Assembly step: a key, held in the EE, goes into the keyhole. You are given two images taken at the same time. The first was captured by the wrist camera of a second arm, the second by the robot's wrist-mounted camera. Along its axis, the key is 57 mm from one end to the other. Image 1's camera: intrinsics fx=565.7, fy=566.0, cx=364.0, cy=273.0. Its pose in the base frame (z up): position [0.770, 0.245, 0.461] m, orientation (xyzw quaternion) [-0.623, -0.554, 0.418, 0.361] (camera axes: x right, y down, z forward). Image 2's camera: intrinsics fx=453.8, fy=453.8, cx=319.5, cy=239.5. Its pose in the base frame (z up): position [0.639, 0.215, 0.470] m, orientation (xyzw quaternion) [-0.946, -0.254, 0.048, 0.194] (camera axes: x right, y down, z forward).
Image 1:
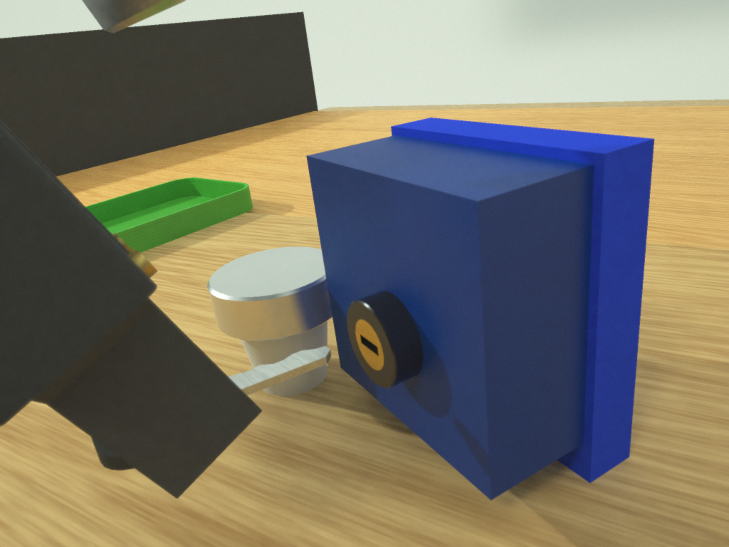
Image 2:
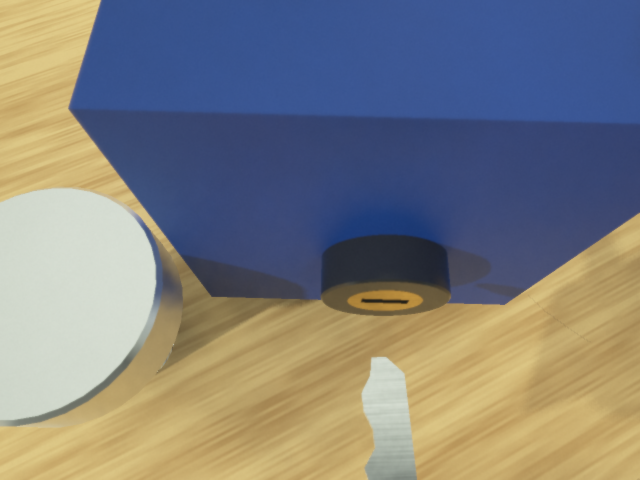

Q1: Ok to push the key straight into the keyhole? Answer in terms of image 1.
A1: Not yet. Swing the key's rear end 5 deg further from the camera, pivoting on its tip. Twist it 3 deg clockwise, as seen from its rear end. Shift the key 3 mm toward the bottom of the picture. Then push it straight in.
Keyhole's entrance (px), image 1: [369, 344]
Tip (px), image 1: [328, 351]
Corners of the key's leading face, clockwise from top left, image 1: [325, 345], [330, 349], [331, 356], [326, 353]
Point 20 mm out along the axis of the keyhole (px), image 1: [301, 372]
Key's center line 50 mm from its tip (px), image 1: [128, 427]
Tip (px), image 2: [378, 358]
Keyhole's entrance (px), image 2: [384, 301]
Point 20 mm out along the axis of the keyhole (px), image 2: [388, 412]
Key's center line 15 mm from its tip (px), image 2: [387, 450]
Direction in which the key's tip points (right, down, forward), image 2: [-0.04, -0.89, 0.45]
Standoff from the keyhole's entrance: 11 mm
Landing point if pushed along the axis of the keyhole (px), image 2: [376, 298]
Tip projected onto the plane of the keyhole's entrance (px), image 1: [365, 336]

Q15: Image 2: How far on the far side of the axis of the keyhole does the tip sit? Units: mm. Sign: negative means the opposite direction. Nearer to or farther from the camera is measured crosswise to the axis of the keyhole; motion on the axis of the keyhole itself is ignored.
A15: -2
